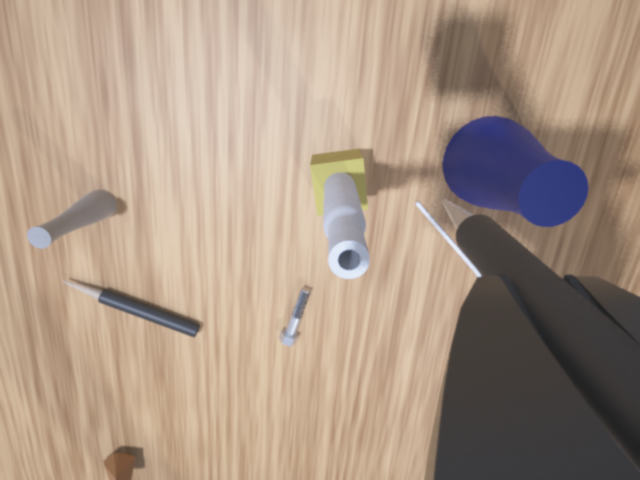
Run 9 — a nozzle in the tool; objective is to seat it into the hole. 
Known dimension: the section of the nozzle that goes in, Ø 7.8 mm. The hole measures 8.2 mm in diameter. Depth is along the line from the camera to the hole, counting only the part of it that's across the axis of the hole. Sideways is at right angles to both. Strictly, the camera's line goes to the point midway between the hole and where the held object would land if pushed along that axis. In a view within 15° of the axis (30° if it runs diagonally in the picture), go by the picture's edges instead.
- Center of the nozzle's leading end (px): (444, 201)
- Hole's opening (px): (349, 260)
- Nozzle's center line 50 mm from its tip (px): (511, 270)
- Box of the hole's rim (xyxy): [337, 249, 360, 270]
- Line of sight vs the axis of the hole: 23.6°
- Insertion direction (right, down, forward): [0.00, -0.35, 0.94]
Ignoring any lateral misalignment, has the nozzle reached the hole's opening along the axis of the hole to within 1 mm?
No
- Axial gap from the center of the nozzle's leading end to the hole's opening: 4.6 mm
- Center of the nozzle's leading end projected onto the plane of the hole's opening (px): (440, 197)
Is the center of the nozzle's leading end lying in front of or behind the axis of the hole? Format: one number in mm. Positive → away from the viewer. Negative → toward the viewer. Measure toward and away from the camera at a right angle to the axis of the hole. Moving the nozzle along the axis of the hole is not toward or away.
-7.2
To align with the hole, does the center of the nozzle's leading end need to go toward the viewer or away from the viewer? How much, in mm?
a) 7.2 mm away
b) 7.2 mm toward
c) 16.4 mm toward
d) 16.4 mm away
a
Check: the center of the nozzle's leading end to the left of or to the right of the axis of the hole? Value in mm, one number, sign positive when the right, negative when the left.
37.2
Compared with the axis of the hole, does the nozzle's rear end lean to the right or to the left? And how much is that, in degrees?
Right, 0.5°
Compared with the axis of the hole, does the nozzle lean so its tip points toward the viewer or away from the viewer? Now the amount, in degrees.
Toward, 2.1°
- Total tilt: 2.1°
